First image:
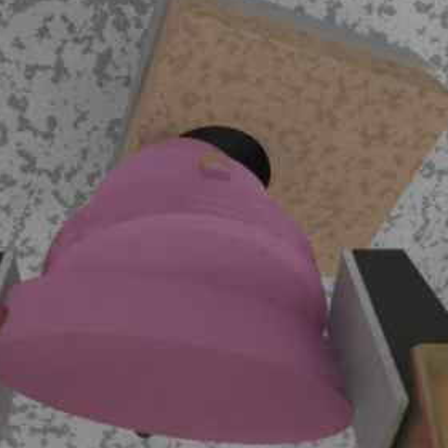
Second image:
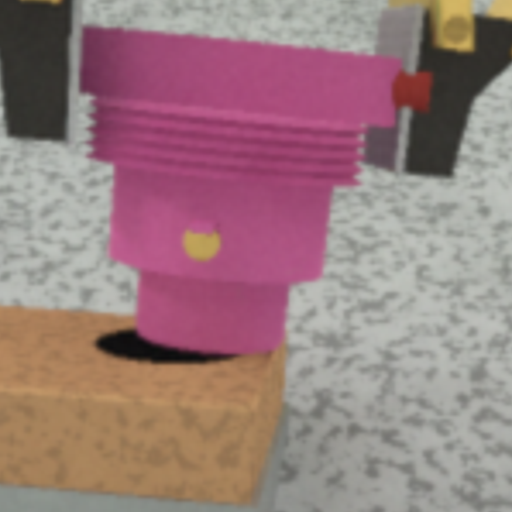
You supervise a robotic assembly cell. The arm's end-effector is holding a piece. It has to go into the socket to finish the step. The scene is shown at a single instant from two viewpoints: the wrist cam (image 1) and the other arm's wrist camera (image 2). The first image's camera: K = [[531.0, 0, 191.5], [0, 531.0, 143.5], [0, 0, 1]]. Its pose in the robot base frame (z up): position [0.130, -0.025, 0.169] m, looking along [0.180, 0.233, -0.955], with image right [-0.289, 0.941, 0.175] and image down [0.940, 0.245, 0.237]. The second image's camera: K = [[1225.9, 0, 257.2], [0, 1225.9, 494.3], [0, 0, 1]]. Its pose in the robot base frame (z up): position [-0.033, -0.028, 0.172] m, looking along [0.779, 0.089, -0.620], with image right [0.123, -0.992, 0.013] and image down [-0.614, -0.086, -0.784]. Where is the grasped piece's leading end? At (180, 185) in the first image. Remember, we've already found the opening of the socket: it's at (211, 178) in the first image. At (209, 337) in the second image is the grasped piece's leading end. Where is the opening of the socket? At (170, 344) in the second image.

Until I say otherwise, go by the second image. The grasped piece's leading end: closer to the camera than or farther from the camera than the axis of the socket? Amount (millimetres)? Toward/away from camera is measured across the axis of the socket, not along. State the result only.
2 mm farther

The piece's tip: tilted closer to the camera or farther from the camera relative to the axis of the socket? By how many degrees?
2.5 degrees closer

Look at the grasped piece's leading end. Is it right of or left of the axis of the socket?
Right

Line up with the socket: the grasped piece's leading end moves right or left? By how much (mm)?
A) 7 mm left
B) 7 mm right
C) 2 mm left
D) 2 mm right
A
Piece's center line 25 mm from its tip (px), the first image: (180, 263)
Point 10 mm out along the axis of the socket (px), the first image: (216, 204)
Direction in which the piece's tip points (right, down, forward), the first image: [-0.02, -0.54, 0.84]
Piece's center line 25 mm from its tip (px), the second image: (221, 201)
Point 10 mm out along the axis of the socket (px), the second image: (172, 291)
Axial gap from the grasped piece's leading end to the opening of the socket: 1 mm
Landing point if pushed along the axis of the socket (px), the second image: (209, 343)
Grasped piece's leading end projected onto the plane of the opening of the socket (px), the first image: (180, 183)
